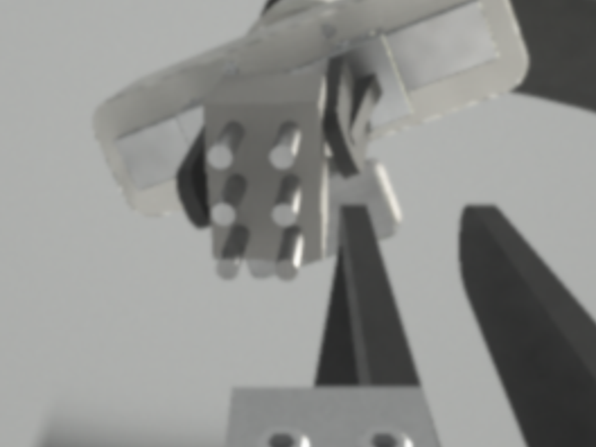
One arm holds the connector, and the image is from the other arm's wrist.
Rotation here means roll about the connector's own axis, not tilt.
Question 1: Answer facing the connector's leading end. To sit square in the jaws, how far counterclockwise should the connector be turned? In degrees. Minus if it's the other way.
21
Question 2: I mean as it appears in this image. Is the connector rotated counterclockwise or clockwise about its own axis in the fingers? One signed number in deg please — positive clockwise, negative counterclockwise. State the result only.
21
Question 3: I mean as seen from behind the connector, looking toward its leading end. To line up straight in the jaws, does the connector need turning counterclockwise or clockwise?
Clockwise
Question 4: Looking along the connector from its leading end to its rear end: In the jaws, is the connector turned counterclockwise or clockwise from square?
Clockwise
